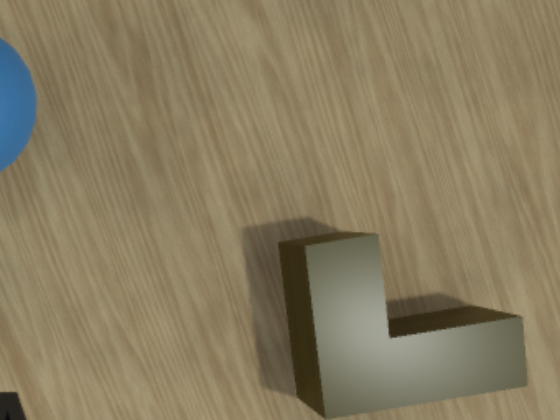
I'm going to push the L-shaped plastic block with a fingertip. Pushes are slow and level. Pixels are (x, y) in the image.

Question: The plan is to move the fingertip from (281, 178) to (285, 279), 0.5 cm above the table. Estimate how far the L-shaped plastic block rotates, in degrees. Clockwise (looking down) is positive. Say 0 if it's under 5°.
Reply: -13
